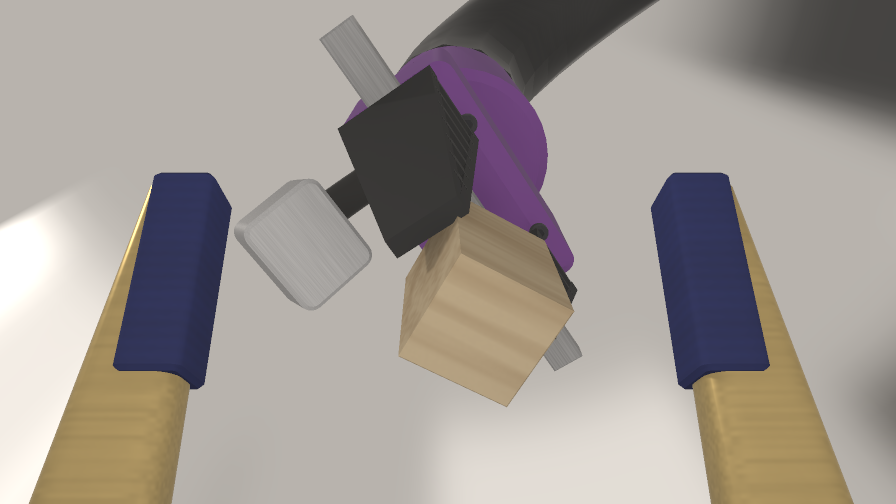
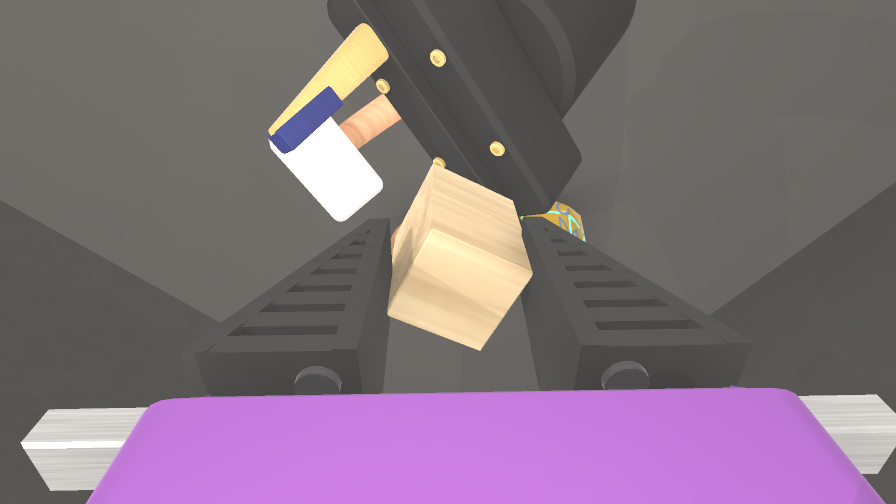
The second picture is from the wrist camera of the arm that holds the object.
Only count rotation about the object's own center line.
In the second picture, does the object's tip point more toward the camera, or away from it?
away

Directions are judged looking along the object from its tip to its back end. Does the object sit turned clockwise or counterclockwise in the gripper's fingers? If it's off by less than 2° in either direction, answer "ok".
counterclockwise
